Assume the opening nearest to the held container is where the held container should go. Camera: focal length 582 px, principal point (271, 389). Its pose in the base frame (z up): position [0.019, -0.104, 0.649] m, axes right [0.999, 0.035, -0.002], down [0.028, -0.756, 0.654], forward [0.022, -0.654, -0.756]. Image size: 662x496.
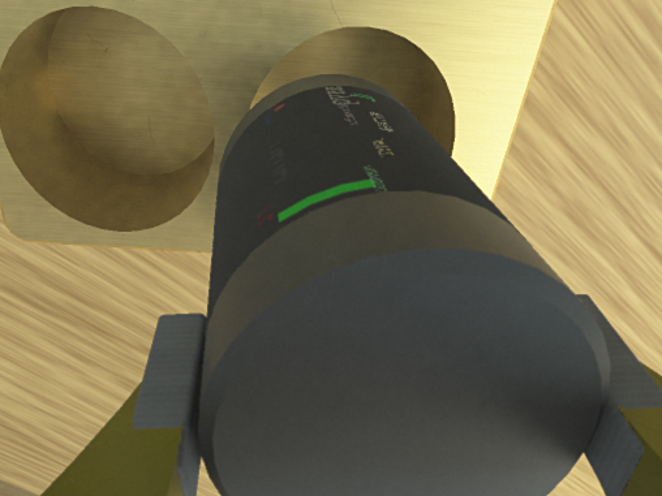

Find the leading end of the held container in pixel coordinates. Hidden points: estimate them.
(323, 189)
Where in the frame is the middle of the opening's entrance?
(348, 148)
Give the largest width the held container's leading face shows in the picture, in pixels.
201 px
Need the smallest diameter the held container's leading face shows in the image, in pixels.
187 px
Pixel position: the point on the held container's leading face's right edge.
(419, 160)
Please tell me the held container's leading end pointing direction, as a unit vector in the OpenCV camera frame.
[-0.04, -0.63, 0.78]
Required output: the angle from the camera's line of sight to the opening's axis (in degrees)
20 deg
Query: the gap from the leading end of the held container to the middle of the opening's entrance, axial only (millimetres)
11 mm
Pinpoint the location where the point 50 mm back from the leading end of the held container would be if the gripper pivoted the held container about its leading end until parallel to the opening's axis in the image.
(339, 290)
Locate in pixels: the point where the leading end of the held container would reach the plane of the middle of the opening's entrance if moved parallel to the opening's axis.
(320, 173)
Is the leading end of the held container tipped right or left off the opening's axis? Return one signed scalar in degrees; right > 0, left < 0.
-3
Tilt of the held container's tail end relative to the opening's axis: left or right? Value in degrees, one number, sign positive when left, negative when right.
-3
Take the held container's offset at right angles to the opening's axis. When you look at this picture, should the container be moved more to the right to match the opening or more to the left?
right
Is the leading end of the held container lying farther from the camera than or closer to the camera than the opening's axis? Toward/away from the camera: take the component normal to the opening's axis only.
farther
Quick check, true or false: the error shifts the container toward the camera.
False
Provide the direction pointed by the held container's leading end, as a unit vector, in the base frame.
[-0.04, -0.04, -1.00]
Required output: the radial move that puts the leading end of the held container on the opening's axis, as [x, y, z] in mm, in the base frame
[6.9, 7.0, 0.0]
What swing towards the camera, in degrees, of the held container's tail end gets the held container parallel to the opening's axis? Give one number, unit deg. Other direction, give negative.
-1
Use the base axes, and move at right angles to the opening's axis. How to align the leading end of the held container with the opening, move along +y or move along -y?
+y
